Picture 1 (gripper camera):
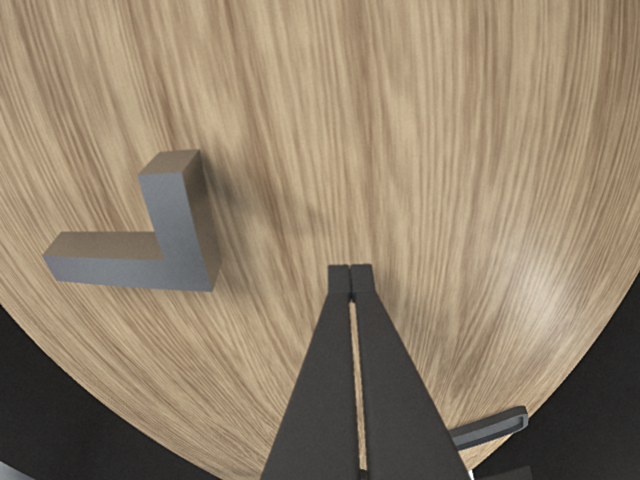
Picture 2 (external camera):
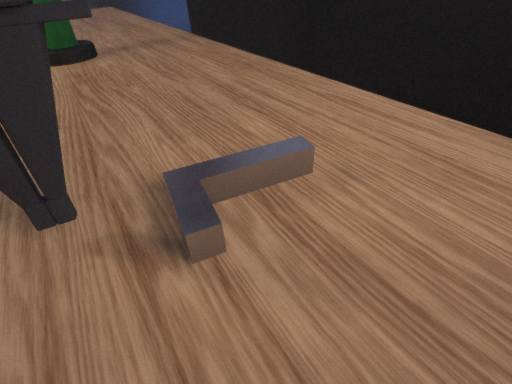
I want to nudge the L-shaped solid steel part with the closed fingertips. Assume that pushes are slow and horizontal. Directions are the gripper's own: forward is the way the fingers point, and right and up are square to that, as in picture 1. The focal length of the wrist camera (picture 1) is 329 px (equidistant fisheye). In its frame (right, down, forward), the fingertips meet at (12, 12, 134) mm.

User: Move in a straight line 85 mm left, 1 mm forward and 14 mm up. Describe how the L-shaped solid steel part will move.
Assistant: It slides along with almost no turn.
